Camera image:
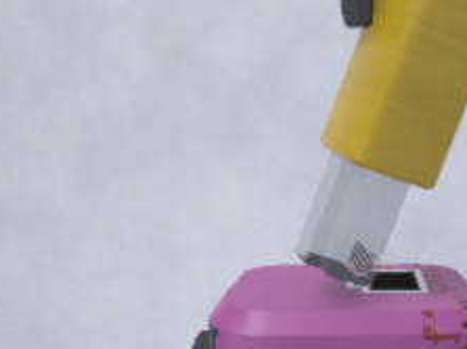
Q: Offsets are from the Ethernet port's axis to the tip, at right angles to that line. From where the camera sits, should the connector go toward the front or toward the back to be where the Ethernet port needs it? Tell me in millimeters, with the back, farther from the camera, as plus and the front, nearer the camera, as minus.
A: +7 mm
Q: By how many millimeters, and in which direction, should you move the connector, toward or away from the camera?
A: 7 mm away from the camera
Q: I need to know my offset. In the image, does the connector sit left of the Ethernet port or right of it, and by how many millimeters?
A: Left of it, 8 mm
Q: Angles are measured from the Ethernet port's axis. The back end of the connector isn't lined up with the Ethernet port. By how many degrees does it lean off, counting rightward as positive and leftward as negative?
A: +21°
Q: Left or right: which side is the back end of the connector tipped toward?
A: Right
